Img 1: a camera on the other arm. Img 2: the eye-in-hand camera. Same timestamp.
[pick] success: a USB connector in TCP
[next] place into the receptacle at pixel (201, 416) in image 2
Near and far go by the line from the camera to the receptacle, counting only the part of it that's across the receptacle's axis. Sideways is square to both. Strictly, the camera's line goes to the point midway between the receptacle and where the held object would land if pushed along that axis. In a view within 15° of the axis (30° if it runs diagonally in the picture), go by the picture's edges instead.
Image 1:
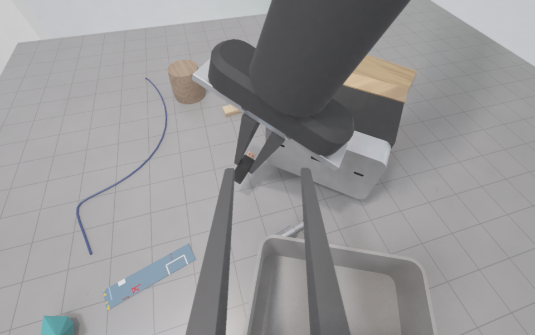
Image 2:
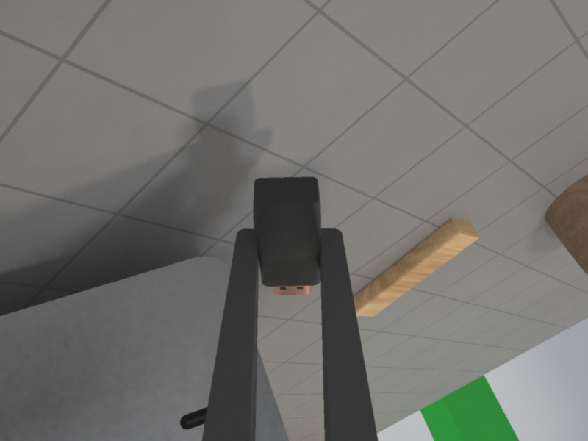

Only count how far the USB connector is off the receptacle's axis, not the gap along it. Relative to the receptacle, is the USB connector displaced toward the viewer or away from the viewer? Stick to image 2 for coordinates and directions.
Away from the viewer
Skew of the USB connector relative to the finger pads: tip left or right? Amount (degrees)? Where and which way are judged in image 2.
Right, 2°
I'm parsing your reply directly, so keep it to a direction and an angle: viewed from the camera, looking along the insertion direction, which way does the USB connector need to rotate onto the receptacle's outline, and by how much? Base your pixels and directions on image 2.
counterclockwise 19°
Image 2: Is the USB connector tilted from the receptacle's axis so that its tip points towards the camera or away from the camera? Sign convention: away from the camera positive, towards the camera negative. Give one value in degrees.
-4
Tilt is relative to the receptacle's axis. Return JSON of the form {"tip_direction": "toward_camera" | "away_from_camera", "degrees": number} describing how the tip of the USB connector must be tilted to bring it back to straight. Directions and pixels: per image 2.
{"tip_direction": "away_from_camera", "degrees": 4}
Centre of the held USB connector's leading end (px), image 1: (252, 153)
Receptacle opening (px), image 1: (280, 145)
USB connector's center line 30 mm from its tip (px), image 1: (238, 176)
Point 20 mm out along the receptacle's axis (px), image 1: (271, 160)
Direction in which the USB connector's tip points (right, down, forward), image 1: [0.42, -0.77, 0.47]
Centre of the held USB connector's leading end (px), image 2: (292, 290)
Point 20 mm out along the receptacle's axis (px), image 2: (186, 387)
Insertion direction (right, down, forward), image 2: [0.00, 0.54, 0.84]
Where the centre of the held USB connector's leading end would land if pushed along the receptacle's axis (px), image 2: (292, 306)
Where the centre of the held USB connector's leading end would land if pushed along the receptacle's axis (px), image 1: (256, 147)
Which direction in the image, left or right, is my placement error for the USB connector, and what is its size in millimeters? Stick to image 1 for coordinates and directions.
Left, 19.0 mm
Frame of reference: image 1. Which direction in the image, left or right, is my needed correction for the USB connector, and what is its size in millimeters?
Right, 19.0 mm
